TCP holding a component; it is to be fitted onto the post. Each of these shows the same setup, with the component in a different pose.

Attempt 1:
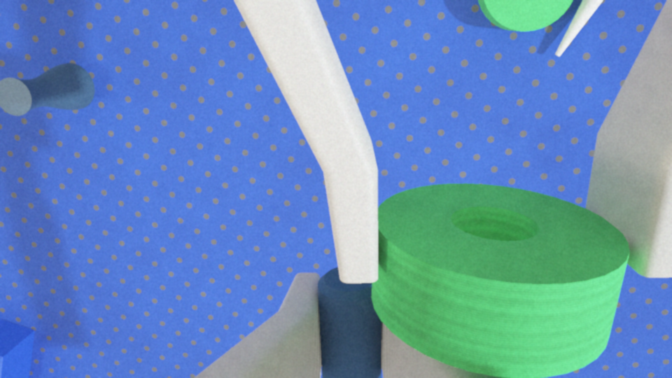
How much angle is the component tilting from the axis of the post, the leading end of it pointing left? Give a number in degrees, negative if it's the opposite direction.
+3
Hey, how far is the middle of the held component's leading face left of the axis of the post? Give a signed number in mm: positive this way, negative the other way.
-26.2
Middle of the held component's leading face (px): (483, 301)
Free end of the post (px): (349, 277)
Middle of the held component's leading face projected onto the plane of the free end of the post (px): (481, 319)
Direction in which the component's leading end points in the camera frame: [-0.02, 0.94, 0.34]
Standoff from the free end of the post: 3.8 mm

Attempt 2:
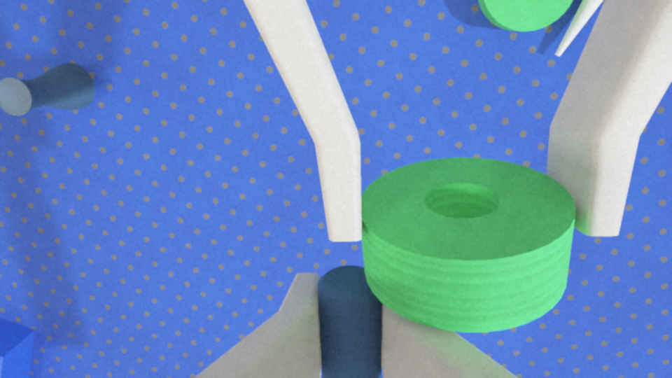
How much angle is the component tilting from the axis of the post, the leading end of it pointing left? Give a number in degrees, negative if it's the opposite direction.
-3
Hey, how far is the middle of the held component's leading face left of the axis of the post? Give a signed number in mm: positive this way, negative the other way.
-23.5
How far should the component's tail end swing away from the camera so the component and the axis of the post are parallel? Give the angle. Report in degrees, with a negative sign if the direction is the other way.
+8
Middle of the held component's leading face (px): (461, 264)
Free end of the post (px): (349, 277)
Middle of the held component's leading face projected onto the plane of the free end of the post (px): (460, 277)
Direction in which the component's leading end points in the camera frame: [0.11, 0.89, 0.45]
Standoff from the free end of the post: 3.1 mm

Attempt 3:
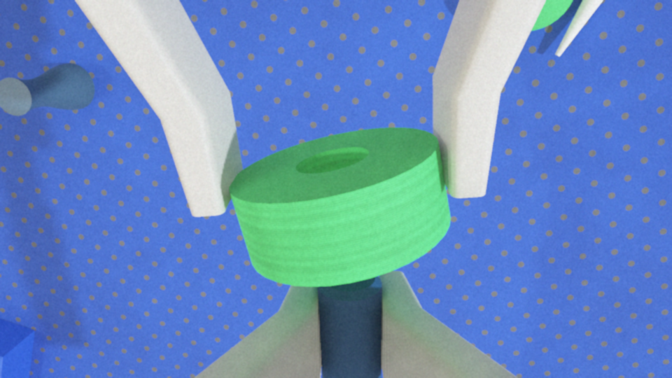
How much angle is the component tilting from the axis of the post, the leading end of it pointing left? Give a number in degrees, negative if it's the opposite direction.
-11
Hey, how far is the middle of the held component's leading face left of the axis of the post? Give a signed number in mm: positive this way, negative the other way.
-0.1
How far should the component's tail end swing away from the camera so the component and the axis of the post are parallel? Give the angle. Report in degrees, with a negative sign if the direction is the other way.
0
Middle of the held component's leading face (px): (349, 232)
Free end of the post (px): (349, 277)
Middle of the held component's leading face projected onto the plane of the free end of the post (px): (350, 283)
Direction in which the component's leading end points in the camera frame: [0.22, 0.92, 0.33]
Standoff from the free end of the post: 11.9 mm

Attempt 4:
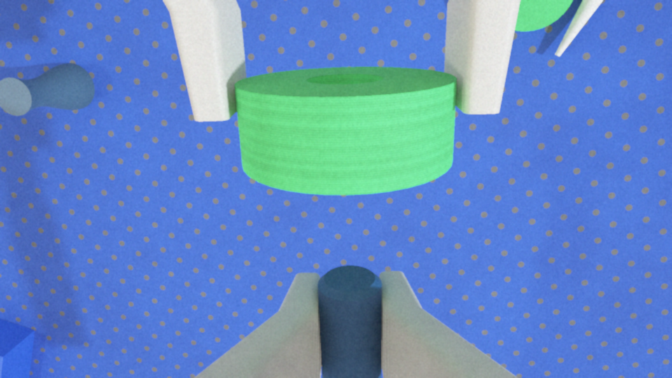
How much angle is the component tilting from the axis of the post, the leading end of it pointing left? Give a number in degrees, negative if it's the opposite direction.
0
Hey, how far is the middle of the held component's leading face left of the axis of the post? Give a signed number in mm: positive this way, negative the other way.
0.0
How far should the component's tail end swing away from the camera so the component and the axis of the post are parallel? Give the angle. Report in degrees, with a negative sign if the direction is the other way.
0
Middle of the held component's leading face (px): (346, 159)
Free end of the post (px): (349, 277)
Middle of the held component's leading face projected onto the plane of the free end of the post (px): (349, 277)
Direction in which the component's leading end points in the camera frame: [0.03, 0.94, 0.34]
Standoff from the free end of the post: 26.6 mm

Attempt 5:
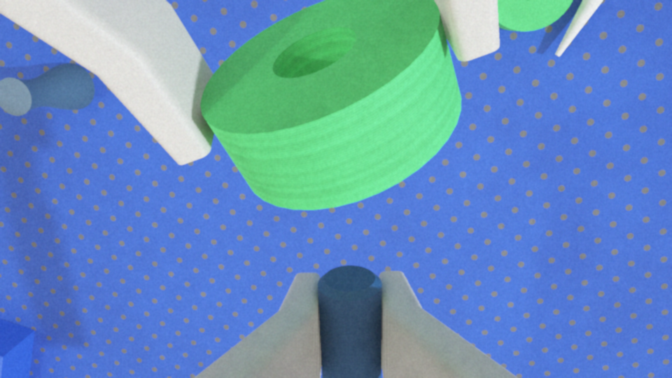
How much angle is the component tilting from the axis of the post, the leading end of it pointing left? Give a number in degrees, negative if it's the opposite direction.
-19
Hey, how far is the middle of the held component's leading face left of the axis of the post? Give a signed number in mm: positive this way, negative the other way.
-0.2
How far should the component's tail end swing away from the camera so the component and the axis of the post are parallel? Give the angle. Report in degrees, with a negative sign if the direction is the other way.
+22
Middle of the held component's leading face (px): (347, 127)
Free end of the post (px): (349, 277)
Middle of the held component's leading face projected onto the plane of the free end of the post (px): (350, 294)
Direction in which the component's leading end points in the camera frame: [0.36, 0.70, 0.62]
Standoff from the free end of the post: 34.5 mm

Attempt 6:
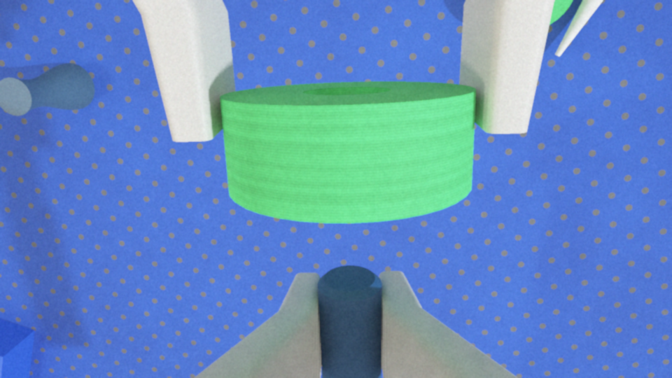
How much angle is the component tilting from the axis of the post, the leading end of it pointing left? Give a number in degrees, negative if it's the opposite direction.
0
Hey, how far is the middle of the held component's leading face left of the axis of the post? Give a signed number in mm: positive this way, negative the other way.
-0.4
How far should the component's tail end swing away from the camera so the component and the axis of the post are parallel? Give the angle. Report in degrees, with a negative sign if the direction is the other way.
-4
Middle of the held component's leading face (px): (349, 183)
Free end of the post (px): (349, 277)
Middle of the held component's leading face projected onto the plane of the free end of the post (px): (352, 314)
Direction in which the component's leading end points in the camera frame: [0.03, 0.96, 0.28]
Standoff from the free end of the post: 26.4 mm

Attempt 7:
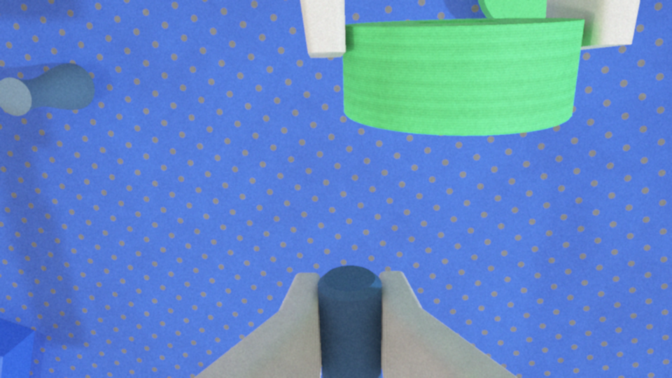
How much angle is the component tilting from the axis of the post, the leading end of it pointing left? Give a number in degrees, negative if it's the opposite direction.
0
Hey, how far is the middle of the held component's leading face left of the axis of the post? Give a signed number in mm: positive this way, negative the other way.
-20.1
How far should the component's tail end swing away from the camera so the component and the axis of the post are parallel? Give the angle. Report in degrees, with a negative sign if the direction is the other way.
0
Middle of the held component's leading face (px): (452, 109)
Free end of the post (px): (349, 277)
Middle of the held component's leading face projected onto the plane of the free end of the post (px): (443, 279)
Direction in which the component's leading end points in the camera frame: [0.03, 0.94, 0.34]
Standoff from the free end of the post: 36.2 mm

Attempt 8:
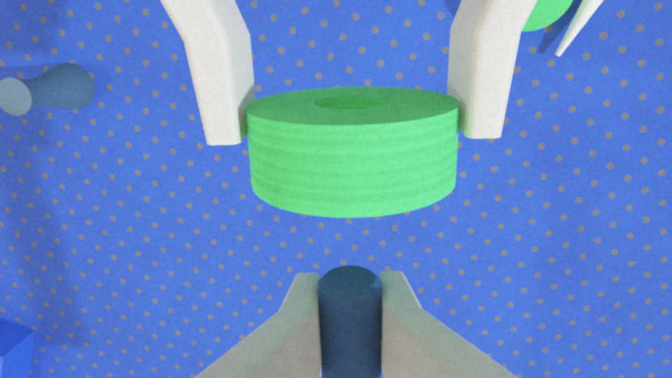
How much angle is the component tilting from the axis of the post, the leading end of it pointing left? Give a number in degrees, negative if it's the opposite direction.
0
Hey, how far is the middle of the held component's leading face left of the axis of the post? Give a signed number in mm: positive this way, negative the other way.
-1.1
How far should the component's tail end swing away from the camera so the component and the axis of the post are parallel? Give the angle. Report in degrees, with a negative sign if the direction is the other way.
0
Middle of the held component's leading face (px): (352, 178)
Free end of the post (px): (349, 277)
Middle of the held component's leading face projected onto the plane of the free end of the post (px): (354, 273)
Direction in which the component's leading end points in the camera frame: [0.03, 0.94, 0.34]
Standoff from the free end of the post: 21.9 mm
